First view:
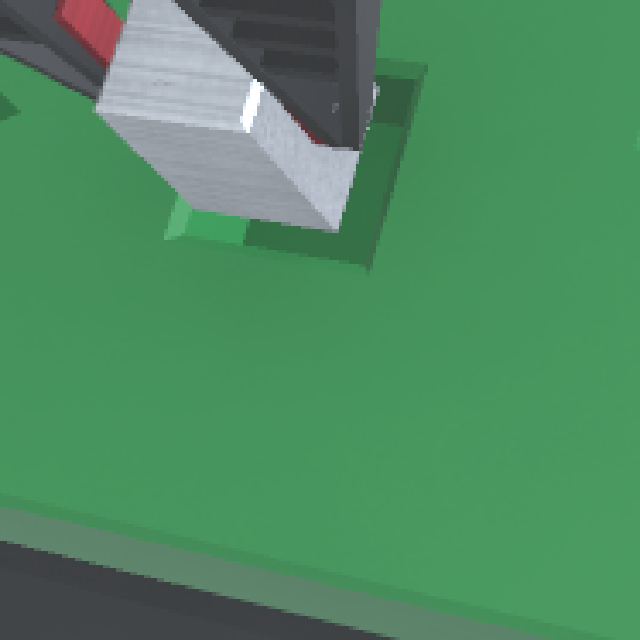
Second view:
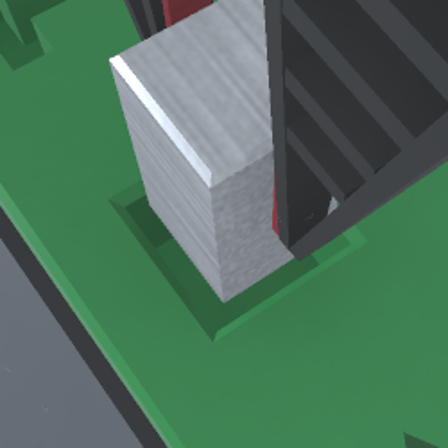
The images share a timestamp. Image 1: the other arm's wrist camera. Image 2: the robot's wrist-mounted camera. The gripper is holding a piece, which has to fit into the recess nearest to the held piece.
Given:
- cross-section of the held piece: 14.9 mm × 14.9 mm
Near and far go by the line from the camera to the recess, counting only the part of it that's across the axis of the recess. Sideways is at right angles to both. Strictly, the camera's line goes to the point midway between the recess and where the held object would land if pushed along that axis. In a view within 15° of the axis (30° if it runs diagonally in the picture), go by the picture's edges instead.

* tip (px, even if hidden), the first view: (289, 151)
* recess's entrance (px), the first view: (295, 152)
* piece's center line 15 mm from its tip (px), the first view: (233, 86)
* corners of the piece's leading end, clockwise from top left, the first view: (246, 79), (372, 96), (334, 227), (207, 206)
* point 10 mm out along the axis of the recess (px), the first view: (258, 110)
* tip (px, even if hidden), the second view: (240, 222)
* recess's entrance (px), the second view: (237, 220)
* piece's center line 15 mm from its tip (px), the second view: (236, 144)
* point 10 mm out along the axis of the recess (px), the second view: (235, 171)
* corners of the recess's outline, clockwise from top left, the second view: (122, 201), (257, 122), (352, 238), (216, 327)
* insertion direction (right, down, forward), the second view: [-0.05, 0.29, 0.95]
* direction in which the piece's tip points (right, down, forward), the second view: [-0.05, 0.29, 0.96]
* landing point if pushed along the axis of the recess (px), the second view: (240, 223)
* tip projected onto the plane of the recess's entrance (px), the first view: (290, 152)
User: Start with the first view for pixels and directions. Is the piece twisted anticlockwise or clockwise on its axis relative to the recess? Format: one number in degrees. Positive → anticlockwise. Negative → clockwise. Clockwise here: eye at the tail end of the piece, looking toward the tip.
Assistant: 0
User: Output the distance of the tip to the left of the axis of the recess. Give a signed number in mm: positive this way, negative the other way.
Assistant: 0
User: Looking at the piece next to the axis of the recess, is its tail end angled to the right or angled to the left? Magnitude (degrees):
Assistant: 0 degrees
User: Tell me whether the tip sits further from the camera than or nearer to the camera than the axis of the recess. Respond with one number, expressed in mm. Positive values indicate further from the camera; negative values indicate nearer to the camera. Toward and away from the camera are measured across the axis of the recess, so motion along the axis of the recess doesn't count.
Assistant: 0
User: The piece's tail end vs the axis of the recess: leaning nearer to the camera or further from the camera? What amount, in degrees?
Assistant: 0 degrees
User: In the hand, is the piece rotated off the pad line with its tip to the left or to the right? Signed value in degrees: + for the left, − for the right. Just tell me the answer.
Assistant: 0
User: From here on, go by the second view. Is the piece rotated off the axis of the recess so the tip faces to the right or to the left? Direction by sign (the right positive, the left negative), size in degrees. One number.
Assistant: 0
